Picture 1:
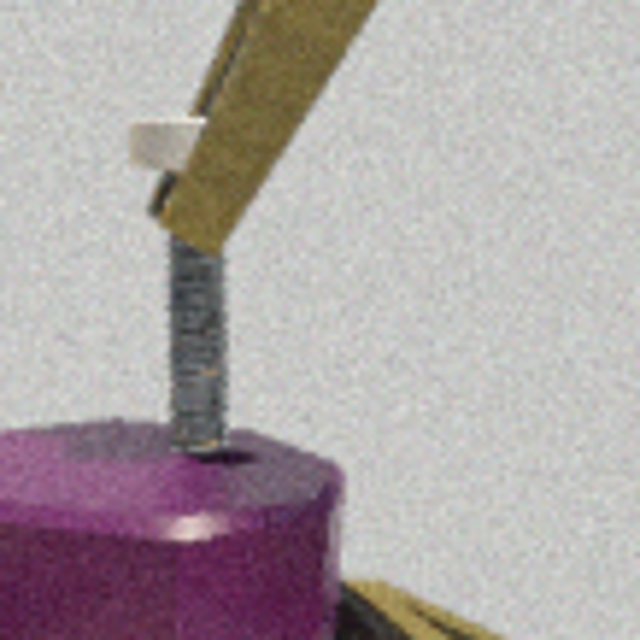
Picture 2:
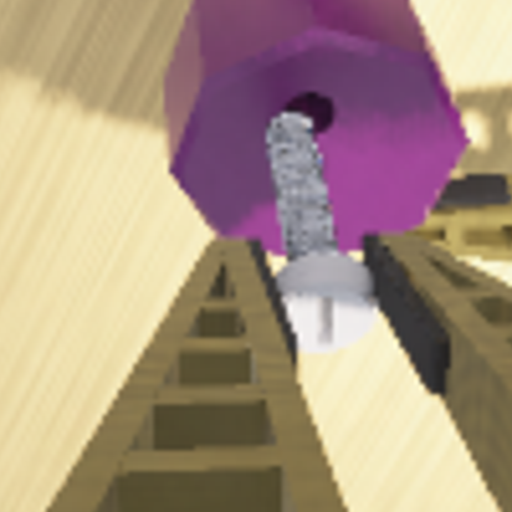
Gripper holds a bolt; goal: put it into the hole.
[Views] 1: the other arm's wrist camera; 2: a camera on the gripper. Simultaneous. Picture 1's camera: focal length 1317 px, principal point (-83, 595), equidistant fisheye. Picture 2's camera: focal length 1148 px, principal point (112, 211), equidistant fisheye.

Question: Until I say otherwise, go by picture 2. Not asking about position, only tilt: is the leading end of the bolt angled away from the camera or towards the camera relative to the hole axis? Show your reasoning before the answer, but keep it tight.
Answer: If it were straight, the bolt would be seen about 39° from end-on
It's seen about 41° from end-on
Its back end leans 41 - 39 = 2° away from the camera, so its leading end points towards the camera
So: towards

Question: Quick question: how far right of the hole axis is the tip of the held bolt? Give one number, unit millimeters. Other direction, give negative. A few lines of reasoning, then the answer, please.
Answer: Leading end at (288, 129), hole at (309, 114)
Gap along the axis ≈ 0.3 mm
Pushed straight in, it lands at (288, 128)
Its miss has a component of 23.0 px left
Scale that way ≈ 8.12 px/mm
Offset = 23.0 / 8.12 = 2.8 mm
So: -2.8

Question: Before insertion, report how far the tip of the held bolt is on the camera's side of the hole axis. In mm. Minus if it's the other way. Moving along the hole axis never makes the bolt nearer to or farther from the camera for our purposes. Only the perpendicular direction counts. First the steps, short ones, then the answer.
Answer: Picture 2: leading end at (288, 129), hole at (309, 114)
Picture 1: leading end at (198, 447), hole at (222, 456)
Let g be the gap along the axis, d the offset away from picture 2's camera, and s the offset to the right in picture 2
s ≈ -2.8 mm
In picture 2 it looks 1.3 mm out along the axis: 0.62 g + 0.79 d + 0.01 s = 1.3
In picture 1 it looks 0.8 mm out along the axis: 0.97 g - 0.08 d - 0.23 s = 0.8
Solving: g = 0.3 mm, d = 1.5 mm
So: -1.5

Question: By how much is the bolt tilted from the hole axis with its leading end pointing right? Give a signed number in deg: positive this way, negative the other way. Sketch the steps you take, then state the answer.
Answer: Leading end at (288, 129)
30 mm back along its center line: (323, 315)
If it were straight, that would be at (321, 307)
The difference has a component of 1.0 px right
At about 9.58 px/mm, that's 1.0 / 9.58 = 0.1 mm
Its back end leans asin(0.1 / 30) = 0° that way
So: 0

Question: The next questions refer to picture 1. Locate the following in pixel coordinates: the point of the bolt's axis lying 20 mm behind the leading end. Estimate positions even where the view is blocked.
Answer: (195, 235)

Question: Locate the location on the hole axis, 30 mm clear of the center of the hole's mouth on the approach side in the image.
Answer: (229, 130)

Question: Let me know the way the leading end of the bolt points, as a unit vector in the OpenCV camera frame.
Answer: [0.06, 0.93, 0.35]

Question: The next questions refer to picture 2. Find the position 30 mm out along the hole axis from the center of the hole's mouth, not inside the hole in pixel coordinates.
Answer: (346, 291)

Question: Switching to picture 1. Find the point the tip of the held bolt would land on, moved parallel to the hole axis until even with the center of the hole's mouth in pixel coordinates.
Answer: (198, 449)

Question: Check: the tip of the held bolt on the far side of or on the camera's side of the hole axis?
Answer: far side

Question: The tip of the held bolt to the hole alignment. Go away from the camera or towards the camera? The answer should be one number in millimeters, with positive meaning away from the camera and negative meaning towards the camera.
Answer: -2.2
